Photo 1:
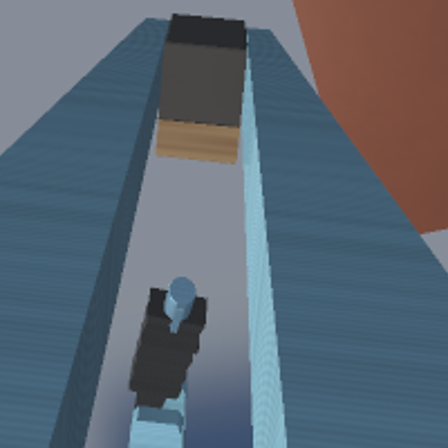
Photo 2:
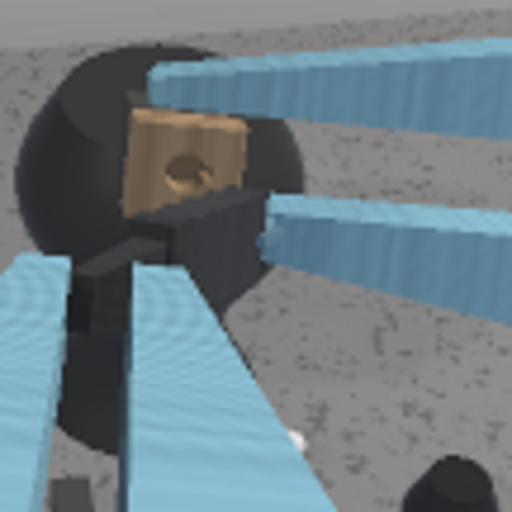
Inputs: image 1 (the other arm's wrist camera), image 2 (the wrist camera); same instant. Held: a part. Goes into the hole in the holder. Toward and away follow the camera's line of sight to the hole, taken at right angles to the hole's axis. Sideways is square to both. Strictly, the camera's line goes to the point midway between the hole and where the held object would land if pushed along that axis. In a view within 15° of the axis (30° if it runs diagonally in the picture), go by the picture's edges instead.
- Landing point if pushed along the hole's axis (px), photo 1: (194, 155)
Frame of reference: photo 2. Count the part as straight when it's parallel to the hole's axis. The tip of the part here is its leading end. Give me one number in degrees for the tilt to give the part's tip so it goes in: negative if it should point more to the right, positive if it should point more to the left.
+18°
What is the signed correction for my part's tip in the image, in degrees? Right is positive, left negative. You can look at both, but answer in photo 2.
-18°
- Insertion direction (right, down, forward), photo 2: [-0.03, -0.16, 0.99]
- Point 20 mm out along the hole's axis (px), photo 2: (199, 206)
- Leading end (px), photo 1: (182, 290)
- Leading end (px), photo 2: (257, 229)
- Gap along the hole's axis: 30.5 mm
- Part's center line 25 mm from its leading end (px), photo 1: (165, 344)
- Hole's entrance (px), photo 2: (186, 173)
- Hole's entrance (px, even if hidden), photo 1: (197, 138)
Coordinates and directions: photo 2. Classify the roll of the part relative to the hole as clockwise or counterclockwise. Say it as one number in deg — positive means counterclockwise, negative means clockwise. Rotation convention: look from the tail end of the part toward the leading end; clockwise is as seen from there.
0
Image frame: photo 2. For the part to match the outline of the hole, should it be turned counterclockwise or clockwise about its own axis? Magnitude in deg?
0°
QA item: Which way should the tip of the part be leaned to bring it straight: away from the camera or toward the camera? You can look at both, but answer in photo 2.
The tip should be leaned 19° toward the camera.
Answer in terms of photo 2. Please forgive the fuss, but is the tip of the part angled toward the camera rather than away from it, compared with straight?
No
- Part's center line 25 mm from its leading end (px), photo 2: (202, 251)
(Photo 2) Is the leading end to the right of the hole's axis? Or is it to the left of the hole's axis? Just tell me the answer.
Right
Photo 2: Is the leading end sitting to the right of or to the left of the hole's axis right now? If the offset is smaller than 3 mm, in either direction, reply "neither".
Right
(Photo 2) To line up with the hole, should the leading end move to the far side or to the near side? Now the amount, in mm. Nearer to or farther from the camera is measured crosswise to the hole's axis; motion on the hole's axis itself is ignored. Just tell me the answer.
3.3 mm to the near side
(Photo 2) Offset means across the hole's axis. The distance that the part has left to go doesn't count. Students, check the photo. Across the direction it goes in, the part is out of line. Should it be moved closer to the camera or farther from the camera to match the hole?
Closer
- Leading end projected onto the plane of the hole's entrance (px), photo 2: (228, 175)
